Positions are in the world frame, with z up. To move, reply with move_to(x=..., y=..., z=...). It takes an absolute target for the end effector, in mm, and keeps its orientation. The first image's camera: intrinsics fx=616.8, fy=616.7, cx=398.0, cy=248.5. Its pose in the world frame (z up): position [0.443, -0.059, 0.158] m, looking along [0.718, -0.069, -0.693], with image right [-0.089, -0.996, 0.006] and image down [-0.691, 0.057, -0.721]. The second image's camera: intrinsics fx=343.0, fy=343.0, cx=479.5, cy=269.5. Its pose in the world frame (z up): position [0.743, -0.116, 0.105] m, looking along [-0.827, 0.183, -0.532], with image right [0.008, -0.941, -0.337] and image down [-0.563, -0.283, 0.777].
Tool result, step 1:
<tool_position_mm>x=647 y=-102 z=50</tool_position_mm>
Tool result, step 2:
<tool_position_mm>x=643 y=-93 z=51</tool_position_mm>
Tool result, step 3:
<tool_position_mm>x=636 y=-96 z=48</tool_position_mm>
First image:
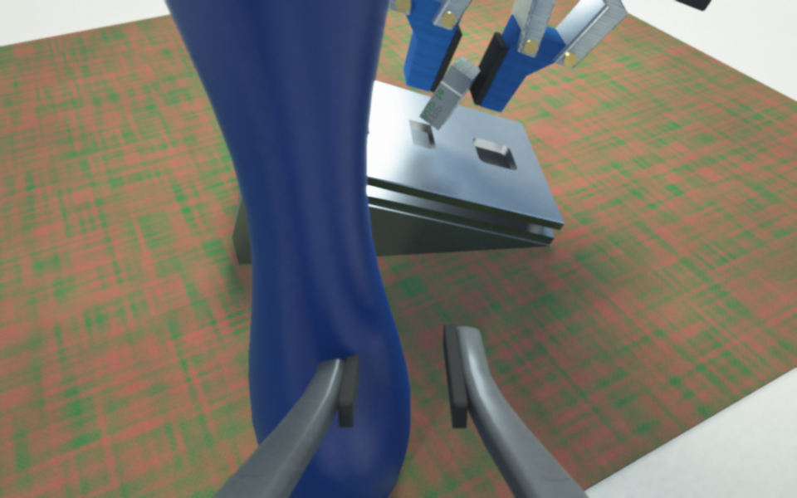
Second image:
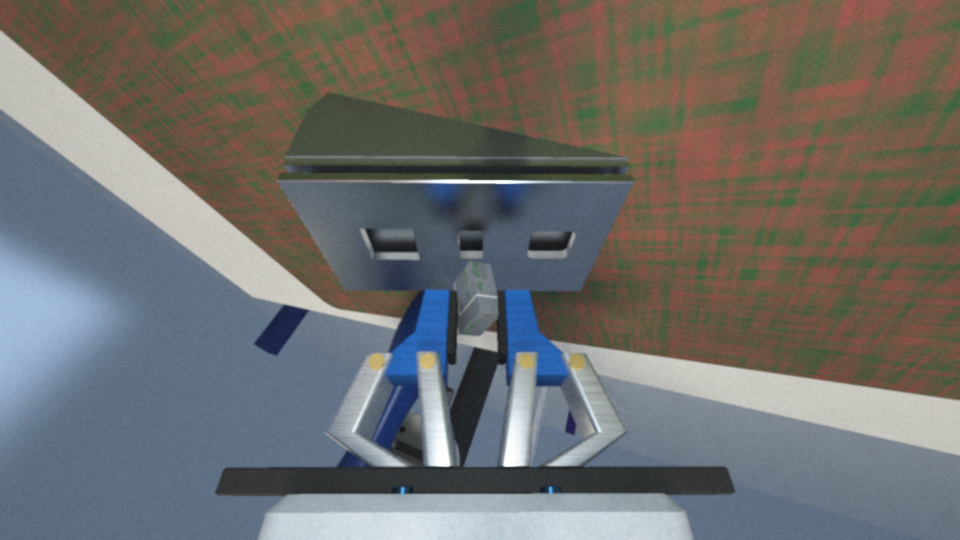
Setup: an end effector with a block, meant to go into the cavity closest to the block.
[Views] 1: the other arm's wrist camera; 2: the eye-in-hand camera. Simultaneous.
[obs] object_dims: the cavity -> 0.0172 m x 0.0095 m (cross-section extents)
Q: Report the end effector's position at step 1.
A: x=647 y=-102 z=50
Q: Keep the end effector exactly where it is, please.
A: move_to(x=636, y=-96, z=48)
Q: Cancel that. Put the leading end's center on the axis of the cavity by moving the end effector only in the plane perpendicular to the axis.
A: move_to(x=641, y=-96, z=48)
